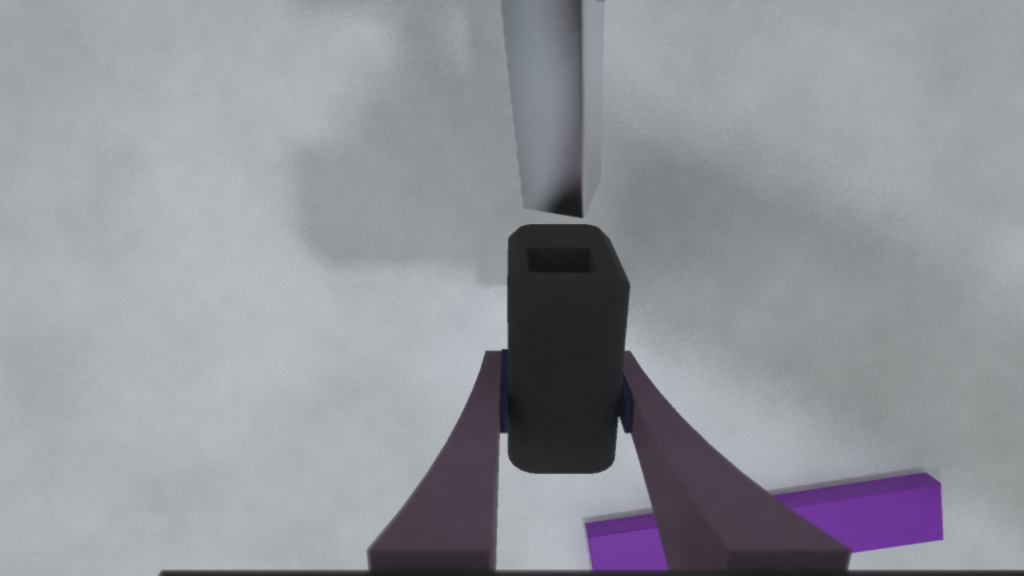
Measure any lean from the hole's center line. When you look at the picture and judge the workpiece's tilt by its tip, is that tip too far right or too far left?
The tip is too far right.
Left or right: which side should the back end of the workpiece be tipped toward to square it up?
Right
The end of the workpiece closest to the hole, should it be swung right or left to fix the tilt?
It should be swung left.
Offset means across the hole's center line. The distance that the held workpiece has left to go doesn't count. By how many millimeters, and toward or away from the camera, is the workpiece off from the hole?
5.4 mm away from the camera.
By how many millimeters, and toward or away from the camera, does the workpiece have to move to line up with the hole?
5.4 mm toward the camera.
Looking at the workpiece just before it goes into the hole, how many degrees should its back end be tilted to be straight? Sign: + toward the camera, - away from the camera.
-25°
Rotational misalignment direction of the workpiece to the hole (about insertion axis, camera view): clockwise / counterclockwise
clockwise
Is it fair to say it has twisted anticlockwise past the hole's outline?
No
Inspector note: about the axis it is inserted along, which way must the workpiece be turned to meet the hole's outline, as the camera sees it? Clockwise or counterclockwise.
counterclockwise
